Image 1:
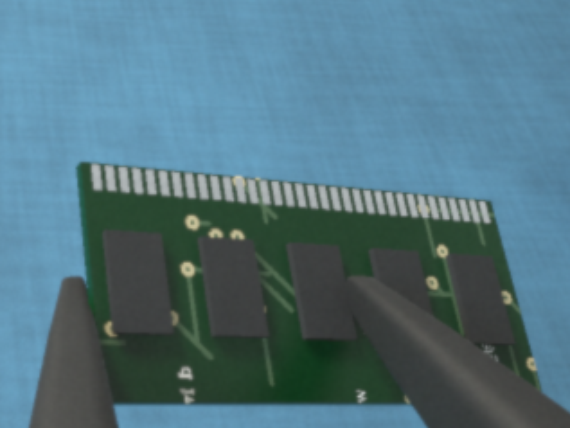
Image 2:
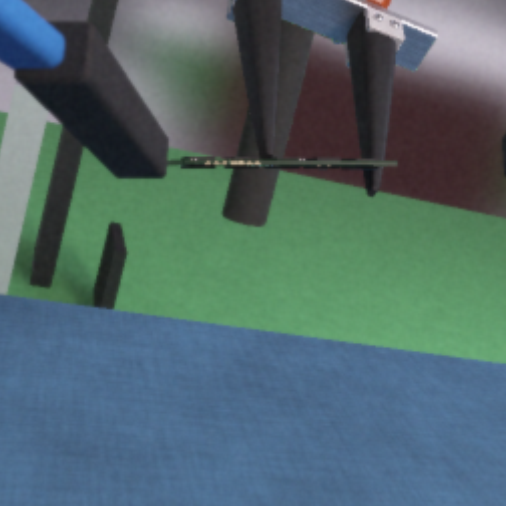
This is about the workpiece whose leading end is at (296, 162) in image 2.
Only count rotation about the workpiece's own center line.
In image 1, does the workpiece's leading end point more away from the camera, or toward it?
away
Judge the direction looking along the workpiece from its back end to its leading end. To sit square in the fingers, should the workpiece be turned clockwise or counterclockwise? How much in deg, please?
counterclockwise, 18°
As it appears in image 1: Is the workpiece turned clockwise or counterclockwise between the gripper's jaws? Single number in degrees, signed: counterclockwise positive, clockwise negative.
-18
